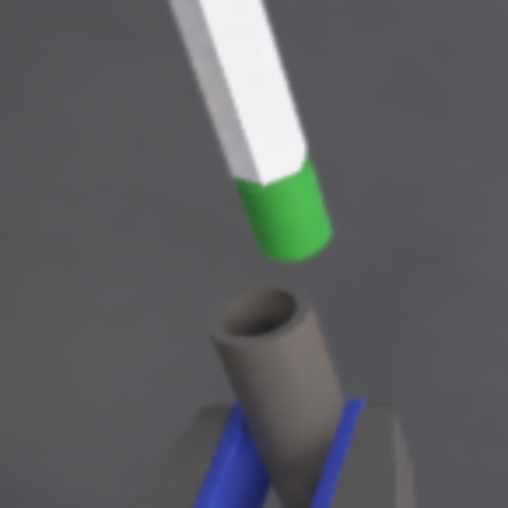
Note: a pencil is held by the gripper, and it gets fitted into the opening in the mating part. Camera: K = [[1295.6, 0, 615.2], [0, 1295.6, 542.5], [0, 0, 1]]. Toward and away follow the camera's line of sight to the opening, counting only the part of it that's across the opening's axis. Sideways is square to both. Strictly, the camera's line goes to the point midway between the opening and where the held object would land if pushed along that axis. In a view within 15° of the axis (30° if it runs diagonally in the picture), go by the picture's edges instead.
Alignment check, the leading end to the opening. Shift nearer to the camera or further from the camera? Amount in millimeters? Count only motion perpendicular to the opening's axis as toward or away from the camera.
10.5 mm further

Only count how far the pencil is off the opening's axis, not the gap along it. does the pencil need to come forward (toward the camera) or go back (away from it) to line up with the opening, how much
back, 10.5 mm

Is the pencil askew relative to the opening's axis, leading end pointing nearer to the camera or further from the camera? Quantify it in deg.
1 deg further

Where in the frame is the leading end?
(297, 244)

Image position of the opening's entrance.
(258, 312)

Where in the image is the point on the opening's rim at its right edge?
(296, 301)

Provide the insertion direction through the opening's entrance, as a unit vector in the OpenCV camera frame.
[0.10, 0.67, 0.74]

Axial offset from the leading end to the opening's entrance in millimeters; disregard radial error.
14.0 mm

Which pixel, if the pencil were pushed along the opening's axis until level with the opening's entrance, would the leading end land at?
(330, 345)
